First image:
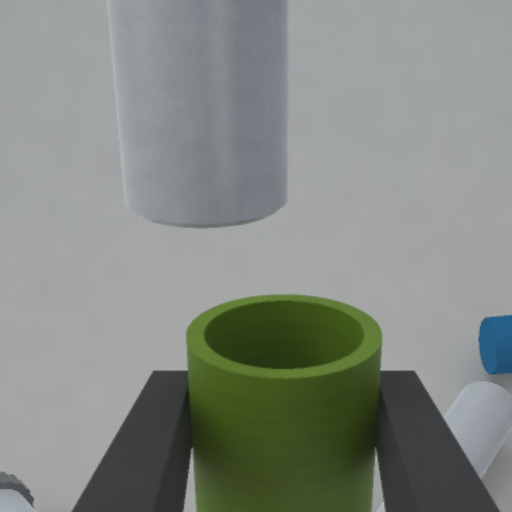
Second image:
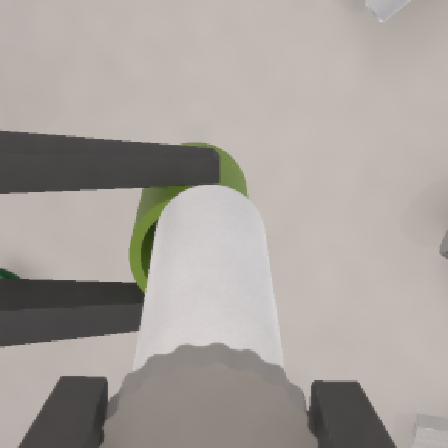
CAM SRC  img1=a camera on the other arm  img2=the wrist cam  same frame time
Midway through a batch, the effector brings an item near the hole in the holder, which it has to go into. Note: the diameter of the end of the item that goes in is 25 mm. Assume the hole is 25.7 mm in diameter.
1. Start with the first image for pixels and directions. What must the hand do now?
Move the item 12 mm right and 5 mm towards the camera. Then slide it straight in.
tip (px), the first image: [207, 204]
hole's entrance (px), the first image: [284, 332]
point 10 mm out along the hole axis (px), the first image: [284, 273]
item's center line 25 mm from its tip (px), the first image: [199, 30]
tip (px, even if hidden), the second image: [210, 236]
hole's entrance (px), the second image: [191, 256]
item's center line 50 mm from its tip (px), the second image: [209, 325]
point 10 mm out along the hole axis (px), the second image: [190, 270]
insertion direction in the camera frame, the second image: [0.03, -0.46, 0.89]
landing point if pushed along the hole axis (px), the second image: [210, 211]
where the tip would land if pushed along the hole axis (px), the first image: [212, 319]
